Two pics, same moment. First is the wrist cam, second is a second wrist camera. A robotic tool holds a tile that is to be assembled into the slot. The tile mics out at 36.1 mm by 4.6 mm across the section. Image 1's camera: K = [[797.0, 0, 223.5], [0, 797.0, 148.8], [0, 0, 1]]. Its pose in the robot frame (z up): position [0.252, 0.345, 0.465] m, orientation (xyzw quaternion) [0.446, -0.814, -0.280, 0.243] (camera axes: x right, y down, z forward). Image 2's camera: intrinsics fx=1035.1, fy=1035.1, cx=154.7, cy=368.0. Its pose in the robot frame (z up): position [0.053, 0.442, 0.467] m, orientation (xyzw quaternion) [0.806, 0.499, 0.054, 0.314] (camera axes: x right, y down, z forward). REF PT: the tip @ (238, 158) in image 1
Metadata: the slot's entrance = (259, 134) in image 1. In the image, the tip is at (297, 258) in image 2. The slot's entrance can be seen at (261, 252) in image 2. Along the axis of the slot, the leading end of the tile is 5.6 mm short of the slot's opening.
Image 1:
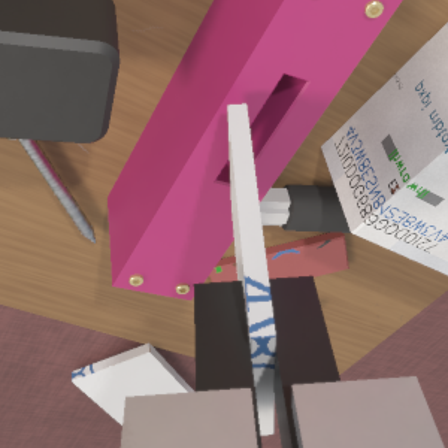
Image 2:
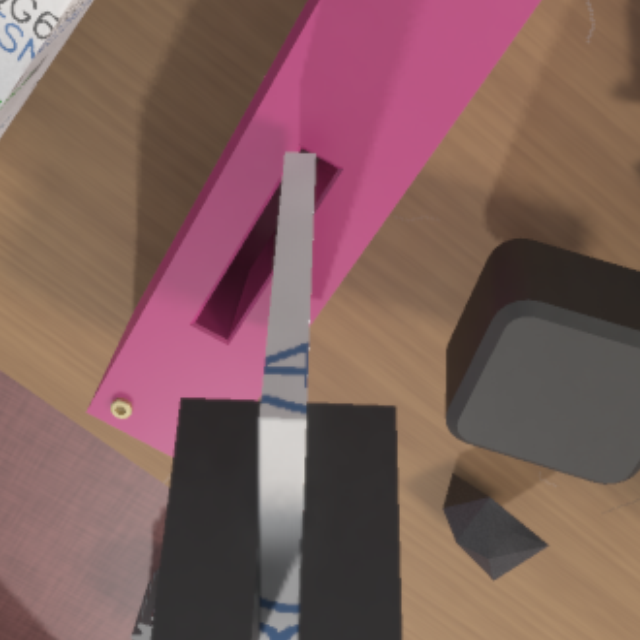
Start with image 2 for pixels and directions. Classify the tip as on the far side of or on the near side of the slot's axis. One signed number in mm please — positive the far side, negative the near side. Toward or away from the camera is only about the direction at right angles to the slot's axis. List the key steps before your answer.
Image 2: tip at (297, 258), slot at (261, 252)
Image 1: tip at (238, 158), slot at (259, 134)
Let g be the gap along the axis, d the offset away from image 2's camera, and s the offset to the right in image 2
s ≈ 5.9 mm
In image 2 it looks -0.7 mm out along the axis: 0.49 g + 0.87 d - 0.03 s = -0.7
In image 1 it looks 4.5 mm out along the axis: 0.68 g - 0.67 d - 0.3 s = 4.5
Solving: g = 5.5 mm, d = -3.7 mm
Answer: -3.7

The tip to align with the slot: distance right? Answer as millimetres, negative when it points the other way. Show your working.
Tip at (297, 258), slot at (261, 252)
Gap along the axis ≈ 5.6 mm
Pushed straight in, it lands at (301, 242)
Its miss has a component of 35.9 px right
Scale that way ≈ 6.07 px/mm
Offset = 35.9 / 6.07 = 5.9 mm
Answer: -5.9

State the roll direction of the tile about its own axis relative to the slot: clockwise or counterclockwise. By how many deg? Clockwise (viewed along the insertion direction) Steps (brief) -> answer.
Across its tip, its midline runs from (283, 258) to (312, 258)
Matched to the slot, that would run from (284, 252) to (310, 264)
So it's rolled about 28° counterclockwise
Answer: Counterclockwise, 28 degrees

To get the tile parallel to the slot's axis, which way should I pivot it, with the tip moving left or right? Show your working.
Tip at (297, 258)
50 mm back along its center line: (285, 458)
If it were straight, that would be at (249, 454)
The difference has a component of 36.1 px right
At about 8.33 px/mm, that's 36.1 / 8.33 = 4.3 mm
Its rear end leans asin(4.3 / 50) = 5° that way, so its tip points left
Answer: Right
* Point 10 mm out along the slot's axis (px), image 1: (267, 160)
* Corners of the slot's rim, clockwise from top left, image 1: (284, 75), (307, 82), (238, 186), (216, 181)
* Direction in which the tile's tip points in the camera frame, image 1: [-0.06, -0.68, 0.73]
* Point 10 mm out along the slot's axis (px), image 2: (252, 281)
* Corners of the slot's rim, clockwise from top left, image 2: (301, 149), (338, 170), (226, 341), (193, 324)
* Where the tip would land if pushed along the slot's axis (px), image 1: (235, 143)

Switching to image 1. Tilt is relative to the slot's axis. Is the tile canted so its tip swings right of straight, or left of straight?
Right

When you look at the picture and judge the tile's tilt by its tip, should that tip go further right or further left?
The tip should go further left.
